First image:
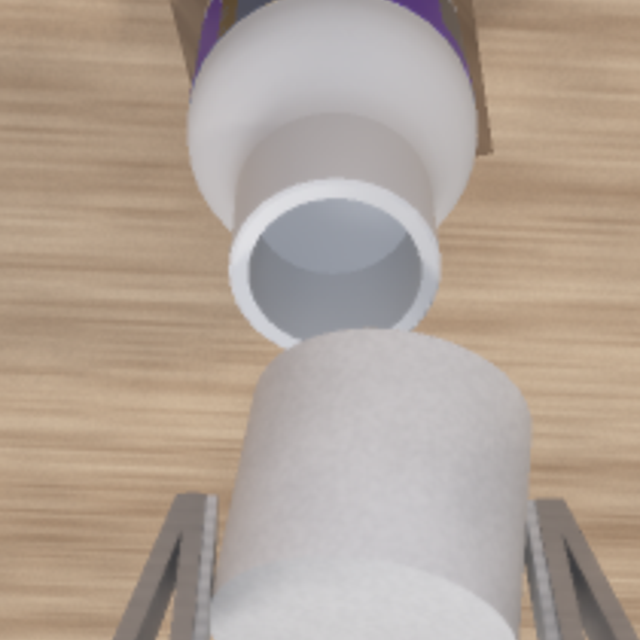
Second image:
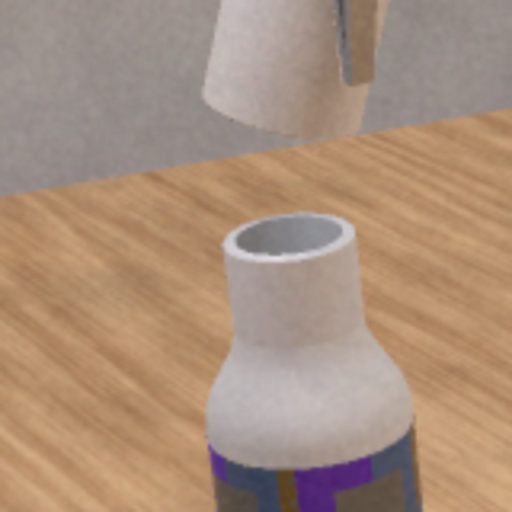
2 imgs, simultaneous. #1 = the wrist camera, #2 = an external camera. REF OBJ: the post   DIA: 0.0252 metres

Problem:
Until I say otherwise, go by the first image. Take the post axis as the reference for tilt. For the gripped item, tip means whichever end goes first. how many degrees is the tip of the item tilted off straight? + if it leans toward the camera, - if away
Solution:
+16°
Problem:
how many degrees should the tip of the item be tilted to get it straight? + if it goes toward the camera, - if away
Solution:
-16°
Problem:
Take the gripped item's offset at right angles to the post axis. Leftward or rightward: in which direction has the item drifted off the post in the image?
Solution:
Rightward
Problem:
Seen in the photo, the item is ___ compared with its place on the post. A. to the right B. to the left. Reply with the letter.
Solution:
A
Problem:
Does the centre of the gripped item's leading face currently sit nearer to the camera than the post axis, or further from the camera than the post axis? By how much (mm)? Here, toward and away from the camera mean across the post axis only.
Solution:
4.8 mm further
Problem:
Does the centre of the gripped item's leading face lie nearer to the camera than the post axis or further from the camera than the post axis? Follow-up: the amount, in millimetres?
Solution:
4.8 mm further
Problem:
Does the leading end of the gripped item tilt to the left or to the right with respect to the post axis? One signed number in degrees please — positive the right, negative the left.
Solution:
9
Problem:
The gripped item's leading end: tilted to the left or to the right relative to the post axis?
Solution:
right
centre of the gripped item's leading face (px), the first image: [391, 417]
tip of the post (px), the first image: [334, 274]
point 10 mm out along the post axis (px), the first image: [335, 321]
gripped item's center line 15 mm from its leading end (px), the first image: [375, 534]
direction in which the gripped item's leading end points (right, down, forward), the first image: [0.14, -0.75, 0.65]
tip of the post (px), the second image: [288, 235]
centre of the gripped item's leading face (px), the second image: [280, 111]
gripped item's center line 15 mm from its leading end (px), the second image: [297, 35]
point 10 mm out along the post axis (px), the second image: [283, 185]
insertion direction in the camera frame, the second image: [0.08, 0.91, 0.41]
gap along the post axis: 22.0 mm
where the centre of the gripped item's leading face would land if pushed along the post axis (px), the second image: [293, 222]
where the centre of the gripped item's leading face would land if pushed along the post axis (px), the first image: [383, 306]
